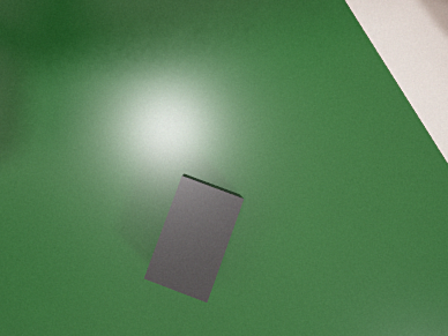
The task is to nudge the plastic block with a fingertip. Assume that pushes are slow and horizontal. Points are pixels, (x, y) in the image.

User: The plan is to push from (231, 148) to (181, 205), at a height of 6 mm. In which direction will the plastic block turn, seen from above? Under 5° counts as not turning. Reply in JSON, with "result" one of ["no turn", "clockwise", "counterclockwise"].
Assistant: {"result": "counterclockwise"}
